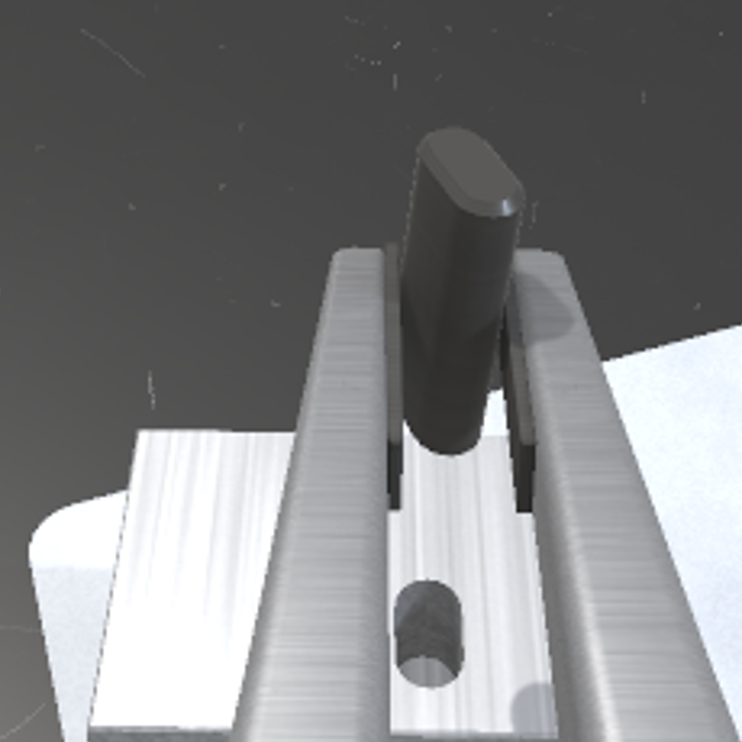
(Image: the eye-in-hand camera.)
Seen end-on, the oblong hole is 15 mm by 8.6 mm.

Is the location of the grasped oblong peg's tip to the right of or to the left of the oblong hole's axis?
Left
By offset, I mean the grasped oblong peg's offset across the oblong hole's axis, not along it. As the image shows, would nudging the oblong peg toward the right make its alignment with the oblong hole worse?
No
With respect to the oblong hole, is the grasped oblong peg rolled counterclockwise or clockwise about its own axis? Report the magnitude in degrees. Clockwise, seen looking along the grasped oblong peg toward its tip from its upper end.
27 degrees counterclockwise
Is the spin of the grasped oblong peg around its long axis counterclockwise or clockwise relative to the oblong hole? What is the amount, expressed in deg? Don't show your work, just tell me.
27 degrees counterclockwise
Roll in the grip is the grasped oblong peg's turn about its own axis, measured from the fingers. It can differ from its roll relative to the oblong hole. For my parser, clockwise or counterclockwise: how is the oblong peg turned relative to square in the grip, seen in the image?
counterclockwise
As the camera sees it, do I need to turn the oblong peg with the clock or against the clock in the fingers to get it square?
with
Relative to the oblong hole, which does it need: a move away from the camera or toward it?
toward
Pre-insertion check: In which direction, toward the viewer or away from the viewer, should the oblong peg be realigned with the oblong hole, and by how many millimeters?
Toward the viewer, 1.4 mm
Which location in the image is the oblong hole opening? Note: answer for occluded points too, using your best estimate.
[428, 632]
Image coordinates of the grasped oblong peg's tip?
[431, 412]
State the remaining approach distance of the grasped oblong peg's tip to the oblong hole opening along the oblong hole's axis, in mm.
36.2 mm
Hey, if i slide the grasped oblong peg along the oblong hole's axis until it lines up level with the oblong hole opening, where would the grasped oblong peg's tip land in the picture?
[421, 621]
